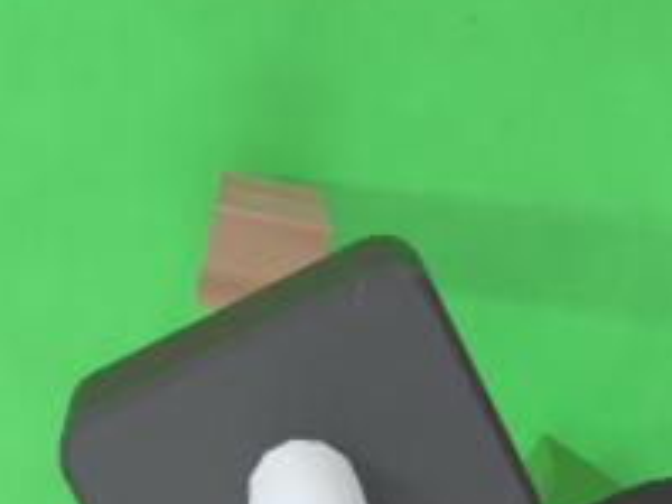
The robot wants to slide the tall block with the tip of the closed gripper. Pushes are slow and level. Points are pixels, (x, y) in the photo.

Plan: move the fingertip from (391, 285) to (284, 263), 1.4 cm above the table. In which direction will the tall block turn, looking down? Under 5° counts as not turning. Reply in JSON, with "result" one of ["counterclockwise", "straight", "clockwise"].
{"result": "clockwise"}
